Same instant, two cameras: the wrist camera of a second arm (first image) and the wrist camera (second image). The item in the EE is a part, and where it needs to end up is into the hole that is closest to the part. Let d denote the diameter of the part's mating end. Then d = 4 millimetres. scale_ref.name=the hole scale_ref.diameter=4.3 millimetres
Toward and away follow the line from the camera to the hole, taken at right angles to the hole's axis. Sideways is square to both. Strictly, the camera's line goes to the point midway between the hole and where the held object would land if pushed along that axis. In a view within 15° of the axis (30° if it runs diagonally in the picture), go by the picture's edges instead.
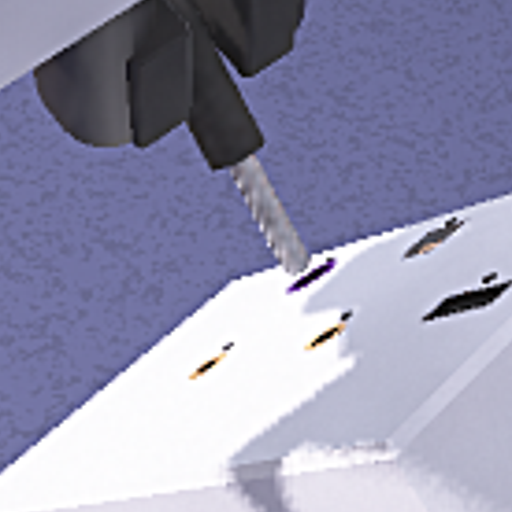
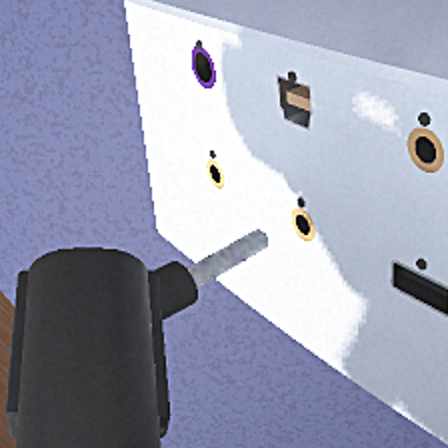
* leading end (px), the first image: (300, 270)
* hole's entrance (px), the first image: (324, 337)
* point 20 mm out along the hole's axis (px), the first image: (244, 214)
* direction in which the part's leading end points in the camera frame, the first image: [0.44, 0.84, 0.33]
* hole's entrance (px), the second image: (302, 224)
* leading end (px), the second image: (263, 237)
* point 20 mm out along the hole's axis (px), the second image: (211, 268)
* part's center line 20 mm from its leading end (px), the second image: (172, 287)
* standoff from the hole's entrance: 9 mm
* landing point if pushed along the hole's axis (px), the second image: (304, 216)
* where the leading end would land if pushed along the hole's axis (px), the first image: (337, 327)

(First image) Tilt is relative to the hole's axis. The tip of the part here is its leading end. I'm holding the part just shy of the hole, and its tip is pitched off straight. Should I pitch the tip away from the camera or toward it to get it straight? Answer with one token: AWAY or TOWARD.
TOWARD

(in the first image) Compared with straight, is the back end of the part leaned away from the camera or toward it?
Toward the camera

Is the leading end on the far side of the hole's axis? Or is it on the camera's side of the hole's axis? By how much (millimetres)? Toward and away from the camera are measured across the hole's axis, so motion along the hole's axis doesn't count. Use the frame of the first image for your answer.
far side, 1 mm

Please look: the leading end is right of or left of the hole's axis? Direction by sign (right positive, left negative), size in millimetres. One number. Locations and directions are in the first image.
2

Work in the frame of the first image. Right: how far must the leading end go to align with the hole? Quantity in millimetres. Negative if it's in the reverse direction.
-2

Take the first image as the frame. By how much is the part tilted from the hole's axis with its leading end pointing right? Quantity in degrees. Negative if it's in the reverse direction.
-4.4

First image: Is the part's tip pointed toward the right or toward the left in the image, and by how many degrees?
Toward the left, 4.4°

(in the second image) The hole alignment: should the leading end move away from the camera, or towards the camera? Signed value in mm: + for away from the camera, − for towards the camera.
2

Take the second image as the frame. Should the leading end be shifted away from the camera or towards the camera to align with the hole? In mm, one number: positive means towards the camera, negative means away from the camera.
-2
